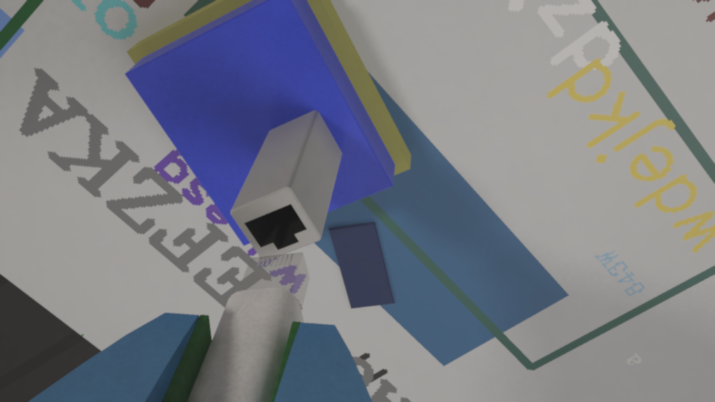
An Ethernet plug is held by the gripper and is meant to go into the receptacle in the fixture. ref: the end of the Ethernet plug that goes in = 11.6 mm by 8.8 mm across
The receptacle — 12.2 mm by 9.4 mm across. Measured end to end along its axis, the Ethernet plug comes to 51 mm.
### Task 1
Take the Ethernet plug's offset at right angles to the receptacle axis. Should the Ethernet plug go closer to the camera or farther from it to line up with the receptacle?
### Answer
Closer
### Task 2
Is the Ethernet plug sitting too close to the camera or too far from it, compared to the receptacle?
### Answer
Too far
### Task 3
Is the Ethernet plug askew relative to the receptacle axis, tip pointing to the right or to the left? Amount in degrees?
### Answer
0.0°
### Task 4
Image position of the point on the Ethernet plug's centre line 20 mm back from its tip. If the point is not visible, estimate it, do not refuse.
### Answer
(260, 328)
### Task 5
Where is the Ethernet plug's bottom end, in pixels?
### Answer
(280, 267)
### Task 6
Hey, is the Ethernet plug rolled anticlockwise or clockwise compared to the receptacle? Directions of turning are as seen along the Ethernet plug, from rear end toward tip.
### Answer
clockwise
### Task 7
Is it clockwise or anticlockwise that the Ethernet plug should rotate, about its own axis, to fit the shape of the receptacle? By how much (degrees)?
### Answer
16.6° anticlockwise
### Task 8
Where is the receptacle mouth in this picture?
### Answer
(275, 226)
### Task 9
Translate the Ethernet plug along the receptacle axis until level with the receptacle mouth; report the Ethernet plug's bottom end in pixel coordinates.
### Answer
(288, 244)
